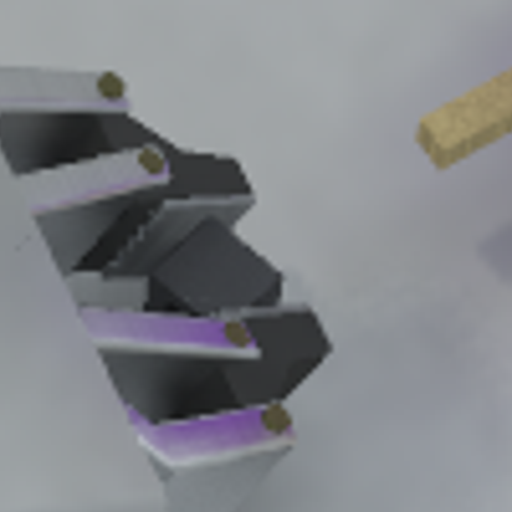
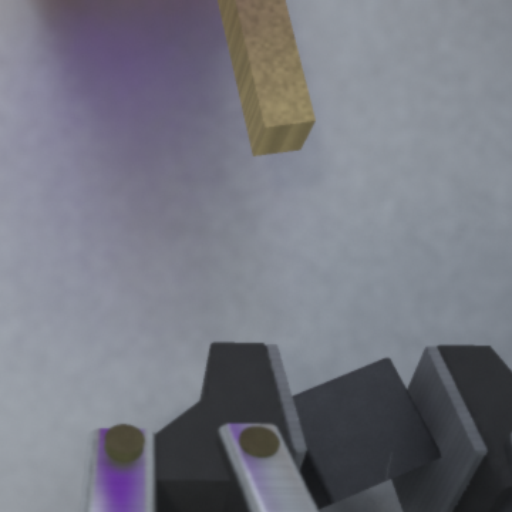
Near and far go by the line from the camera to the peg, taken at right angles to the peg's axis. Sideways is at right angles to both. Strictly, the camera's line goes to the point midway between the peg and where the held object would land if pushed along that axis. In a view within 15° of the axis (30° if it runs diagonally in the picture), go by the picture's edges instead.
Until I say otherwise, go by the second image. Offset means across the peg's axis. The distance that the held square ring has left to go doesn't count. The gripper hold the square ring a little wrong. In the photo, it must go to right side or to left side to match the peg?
Right side
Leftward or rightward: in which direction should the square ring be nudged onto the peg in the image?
Rightward
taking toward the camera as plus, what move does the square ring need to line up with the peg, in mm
+7.7 mm
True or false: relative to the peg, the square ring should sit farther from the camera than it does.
False
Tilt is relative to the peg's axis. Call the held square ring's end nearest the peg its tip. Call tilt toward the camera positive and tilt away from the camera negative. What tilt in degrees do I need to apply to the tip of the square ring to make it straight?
-6°
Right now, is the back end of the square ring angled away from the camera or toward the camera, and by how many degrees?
Away from the camera, 6 degrees
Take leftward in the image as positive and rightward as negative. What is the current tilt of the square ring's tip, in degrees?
13°
